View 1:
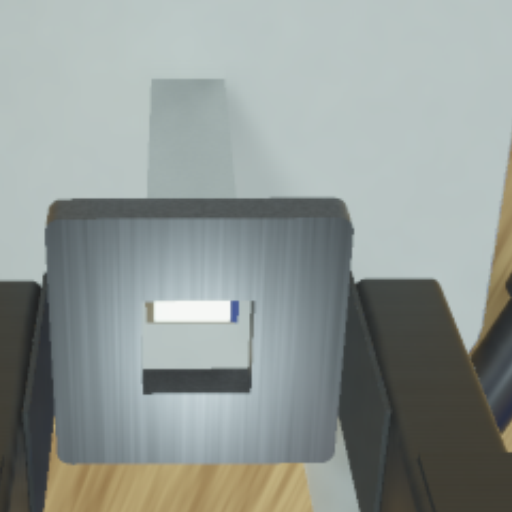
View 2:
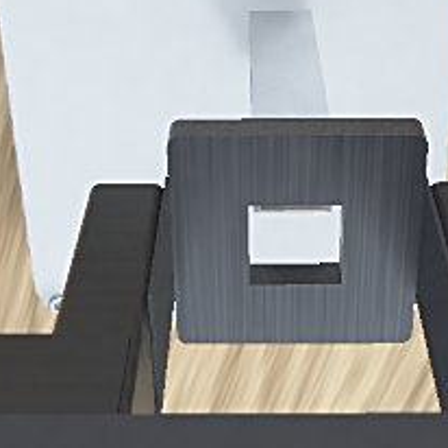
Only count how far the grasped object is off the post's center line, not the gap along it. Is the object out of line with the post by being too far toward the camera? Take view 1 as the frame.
Yes

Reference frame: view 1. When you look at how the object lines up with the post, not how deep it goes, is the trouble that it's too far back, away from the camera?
No
